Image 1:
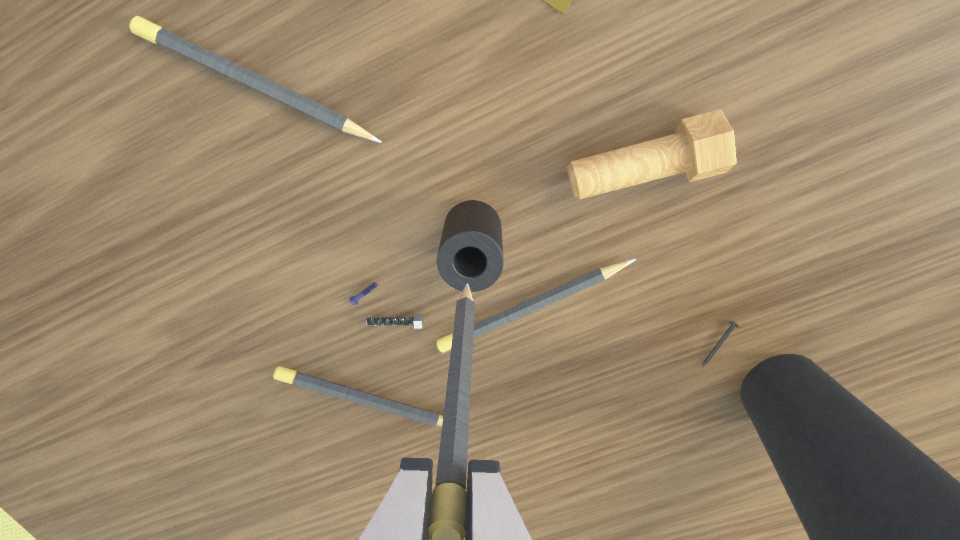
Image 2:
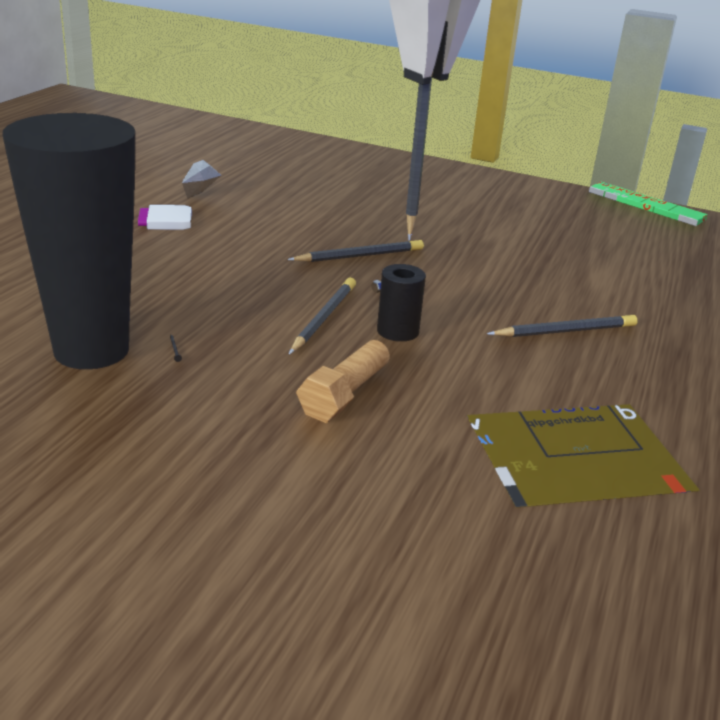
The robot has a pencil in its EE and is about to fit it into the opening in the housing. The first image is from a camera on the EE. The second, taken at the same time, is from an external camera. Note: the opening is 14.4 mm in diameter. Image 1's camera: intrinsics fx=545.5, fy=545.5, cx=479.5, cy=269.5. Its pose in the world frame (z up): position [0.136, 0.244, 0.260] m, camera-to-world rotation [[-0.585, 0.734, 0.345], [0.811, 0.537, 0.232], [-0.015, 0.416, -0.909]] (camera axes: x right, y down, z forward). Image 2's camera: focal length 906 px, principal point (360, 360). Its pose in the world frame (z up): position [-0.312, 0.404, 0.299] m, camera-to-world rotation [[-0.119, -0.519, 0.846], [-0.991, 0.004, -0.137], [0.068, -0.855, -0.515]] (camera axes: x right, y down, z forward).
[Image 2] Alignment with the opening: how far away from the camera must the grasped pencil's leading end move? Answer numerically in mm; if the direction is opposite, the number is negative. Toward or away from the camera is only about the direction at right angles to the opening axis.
1

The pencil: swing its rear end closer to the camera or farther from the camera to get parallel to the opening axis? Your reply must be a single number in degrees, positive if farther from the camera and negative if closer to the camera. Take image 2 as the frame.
-0.2
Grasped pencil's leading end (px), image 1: (467, 284)
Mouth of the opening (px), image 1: (470, 262)
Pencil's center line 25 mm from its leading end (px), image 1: (464, 315)
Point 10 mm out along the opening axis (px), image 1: (469, 272)
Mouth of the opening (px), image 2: (404, 273)
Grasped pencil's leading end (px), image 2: (409, 240)
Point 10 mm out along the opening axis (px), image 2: (405, 259)
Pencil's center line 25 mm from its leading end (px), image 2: (412, 203)
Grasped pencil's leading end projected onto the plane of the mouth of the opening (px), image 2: (405, 273)
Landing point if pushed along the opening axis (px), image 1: (469, 260)

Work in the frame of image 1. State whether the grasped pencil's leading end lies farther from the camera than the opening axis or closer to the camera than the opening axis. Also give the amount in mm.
1 mm closer
